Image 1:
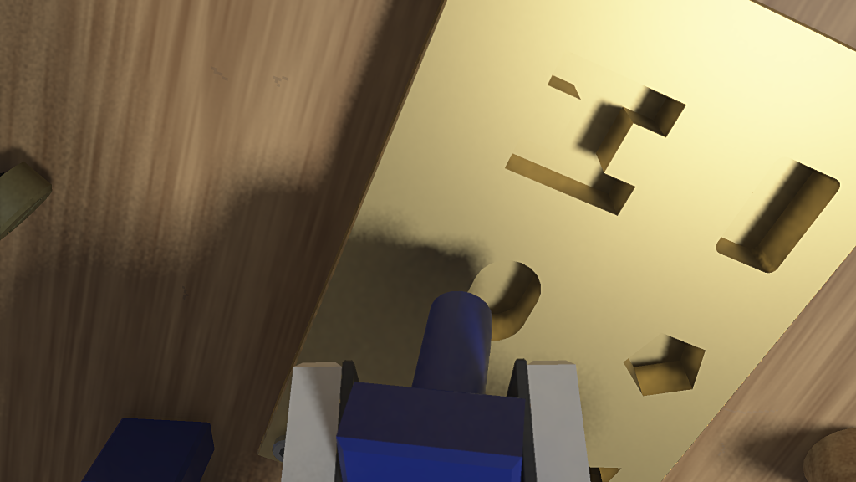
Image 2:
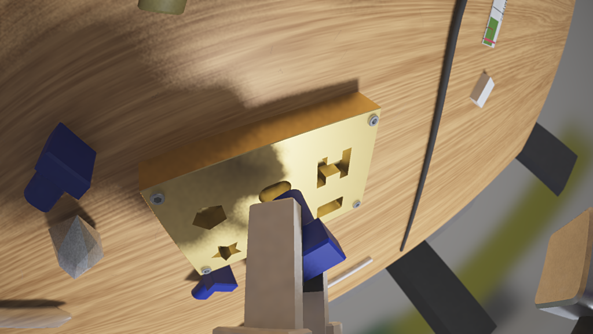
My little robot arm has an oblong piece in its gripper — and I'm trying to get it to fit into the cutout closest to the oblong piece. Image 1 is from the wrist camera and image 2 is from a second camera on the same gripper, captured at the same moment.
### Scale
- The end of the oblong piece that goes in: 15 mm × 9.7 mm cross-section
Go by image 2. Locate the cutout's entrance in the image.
[275, 192]

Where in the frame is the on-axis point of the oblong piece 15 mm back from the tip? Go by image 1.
[447, 400]

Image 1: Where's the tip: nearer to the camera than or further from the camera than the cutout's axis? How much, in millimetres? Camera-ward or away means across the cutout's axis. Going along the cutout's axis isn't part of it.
3.2 mm nearer

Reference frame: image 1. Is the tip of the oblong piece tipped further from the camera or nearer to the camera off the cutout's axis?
nearer

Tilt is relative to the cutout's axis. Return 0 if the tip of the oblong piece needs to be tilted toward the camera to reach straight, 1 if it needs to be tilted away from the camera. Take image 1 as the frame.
1

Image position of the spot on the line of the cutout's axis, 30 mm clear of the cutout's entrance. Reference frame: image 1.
[507, 422]

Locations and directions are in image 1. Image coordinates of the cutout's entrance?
[499, 301]

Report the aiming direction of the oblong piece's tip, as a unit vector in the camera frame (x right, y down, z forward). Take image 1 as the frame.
[0.15, -0.56, 0.82]

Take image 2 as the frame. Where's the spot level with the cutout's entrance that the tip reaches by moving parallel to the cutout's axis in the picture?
[274, 181]

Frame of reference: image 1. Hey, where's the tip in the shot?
[460, 328]

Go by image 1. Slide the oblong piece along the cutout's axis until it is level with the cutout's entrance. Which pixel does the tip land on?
[461, 286]

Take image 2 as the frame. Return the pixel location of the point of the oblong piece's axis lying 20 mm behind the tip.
[301, 237]

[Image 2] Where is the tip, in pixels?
[285, 200]

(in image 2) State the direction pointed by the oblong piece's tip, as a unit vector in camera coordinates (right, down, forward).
[-0.31, -0.61, 0.73]

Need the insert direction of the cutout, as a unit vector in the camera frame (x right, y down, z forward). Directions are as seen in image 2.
[-0.45, -0.60, 0.67]

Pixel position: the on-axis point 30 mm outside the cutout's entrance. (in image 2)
[305, 241]

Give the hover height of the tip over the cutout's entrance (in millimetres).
12.4

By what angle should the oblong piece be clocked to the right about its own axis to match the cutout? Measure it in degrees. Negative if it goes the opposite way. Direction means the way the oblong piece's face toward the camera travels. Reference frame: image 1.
24

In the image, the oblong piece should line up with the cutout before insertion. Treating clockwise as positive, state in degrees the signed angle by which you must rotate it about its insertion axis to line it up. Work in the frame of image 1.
+24°

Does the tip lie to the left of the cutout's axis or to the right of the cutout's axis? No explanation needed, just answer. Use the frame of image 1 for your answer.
left

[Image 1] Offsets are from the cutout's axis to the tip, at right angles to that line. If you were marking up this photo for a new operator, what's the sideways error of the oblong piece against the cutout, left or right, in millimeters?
Left, 6.5 mm

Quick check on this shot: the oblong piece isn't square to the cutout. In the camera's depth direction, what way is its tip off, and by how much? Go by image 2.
Away from the camera, 5°

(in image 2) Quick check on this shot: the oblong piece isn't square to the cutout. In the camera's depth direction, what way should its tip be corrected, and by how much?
Toward the camera, 5°

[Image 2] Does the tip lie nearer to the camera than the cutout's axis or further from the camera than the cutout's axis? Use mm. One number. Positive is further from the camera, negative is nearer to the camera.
-7.0

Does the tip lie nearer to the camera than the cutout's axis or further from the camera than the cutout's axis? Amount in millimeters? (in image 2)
7.0 mm nearer
